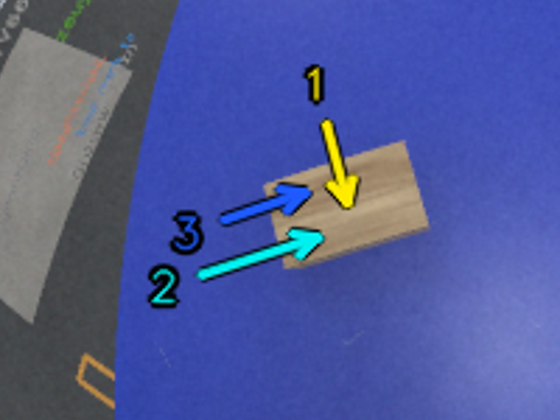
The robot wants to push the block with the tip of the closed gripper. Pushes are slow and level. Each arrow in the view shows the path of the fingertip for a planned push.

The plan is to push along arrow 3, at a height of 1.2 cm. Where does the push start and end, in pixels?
From (224, 219) to (304, 192)

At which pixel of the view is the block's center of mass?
(348, 207)

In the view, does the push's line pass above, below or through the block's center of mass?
Above it

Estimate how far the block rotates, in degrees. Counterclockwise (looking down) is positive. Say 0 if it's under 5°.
-13
